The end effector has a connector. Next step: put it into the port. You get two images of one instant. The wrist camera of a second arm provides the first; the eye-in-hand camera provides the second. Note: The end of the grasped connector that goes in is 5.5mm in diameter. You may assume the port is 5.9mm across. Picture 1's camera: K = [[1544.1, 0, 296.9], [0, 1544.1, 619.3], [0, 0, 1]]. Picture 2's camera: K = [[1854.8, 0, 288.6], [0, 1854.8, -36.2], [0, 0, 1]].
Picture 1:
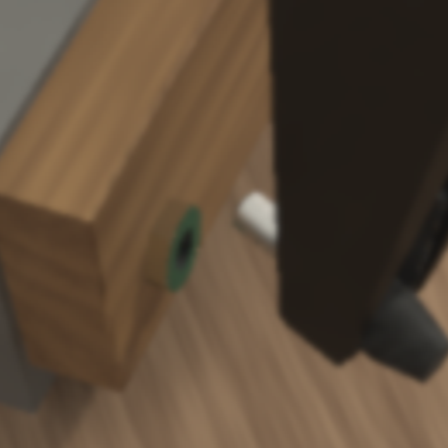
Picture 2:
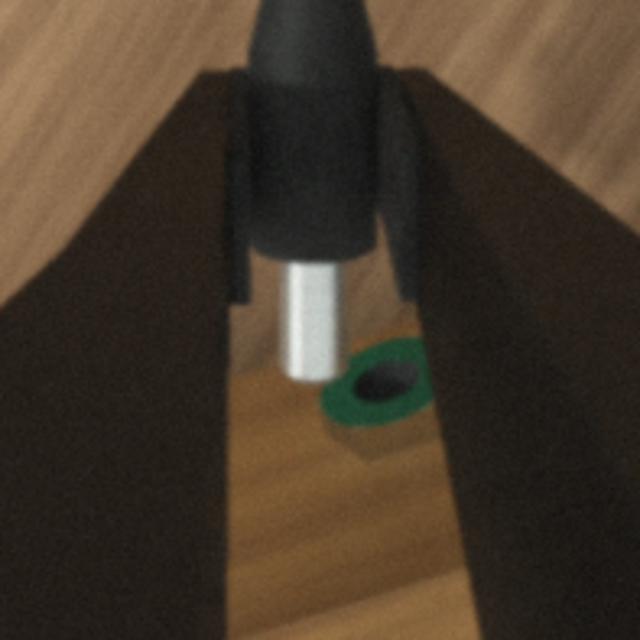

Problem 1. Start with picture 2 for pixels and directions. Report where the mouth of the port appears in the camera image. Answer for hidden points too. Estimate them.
(386, 380)
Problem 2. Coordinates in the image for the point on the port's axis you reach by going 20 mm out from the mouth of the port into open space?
(309, 179)
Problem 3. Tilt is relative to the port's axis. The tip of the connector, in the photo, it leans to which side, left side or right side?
left
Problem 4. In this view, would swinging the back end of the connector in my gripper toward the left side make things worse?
No
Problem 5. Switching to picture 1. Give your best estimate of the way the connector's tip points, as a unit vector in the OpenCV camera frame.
[-0.75, -0.64, 0.15]
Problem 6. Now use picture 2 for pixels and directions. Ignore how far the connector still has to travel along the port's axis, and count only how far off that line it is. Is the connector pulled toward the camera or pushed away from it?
pulled
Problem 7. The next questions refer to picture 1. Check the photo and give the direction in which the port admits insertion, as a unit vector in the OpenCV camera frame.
[-0.93, -0.32, 0.18]
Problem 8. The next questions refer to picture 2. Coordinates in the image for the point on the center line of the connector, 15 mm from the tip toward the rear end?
(313, 192)
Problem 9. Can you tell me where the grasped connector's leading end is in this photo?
(314, 374)
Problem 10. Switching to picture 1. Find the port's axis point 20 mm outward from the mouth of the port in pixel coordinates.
(323, 292)
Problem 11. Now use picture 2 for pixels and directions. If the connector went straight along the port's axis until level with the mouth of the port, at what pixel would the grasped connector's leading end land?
(341, 443)
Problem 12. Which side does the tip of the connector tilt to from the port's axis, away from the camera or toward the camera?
Toward
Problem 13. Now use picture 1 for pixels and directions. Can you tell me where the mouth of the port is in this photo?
(184, 249)
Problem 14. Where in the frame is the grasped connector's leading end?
(242, 206)
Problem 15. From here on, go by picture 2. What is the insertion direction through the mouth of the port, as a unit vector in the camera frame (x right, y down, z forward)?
[0.32, 0.88, 0.35]
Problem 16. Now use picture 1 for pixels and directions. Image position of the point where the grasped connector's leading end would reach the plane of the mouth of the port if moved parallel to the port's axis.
(194, 192)
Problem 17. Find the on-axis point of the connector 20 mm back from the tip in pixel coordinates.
(358, 299)
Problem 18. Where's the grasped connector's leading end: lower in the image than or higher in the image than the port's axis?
Higher
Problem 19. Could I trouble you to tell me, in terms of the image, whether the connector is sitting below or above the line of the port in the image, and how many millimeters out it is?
Above, 7.5 mm
